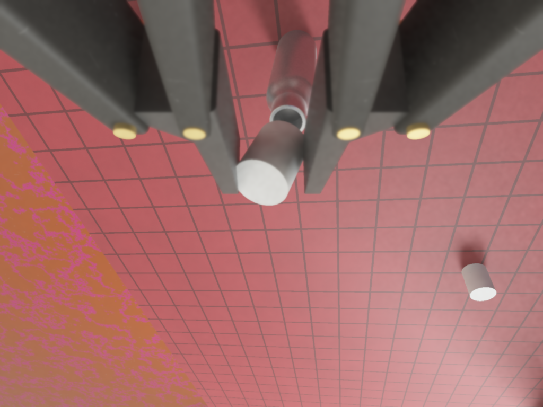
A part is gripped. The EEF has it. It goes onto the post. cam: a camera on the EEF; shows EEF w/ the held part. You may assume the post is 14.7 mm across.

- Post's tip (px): (287, 122)
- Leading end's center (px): (282, 143)
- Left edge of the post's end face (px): (269, 119)
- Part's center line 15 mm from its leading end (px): (269, 166)
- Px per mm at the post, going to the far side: 2.2
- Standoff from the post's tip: 1.30 cm
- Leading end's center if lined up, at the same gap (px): (285, 139)
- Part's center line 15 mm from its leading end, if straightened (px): (279, 166)
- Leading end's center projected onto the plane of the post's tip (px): (285, 125)
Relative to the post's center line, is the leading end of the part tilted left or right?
Right
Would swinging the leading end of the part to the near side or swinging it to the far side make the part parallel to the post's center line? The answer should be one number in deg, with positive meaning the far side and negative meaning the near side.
3
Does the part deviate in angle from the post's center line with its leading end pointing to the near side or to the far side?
Near side
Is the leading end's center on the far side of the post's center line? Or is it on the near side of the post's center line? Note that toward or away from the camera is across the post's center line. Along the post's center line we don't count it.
Far side
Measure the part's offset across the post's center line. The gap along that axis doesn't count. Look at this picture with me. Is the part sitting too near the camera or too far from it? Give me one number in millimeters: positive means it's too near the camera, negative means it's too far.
-1.6 mm
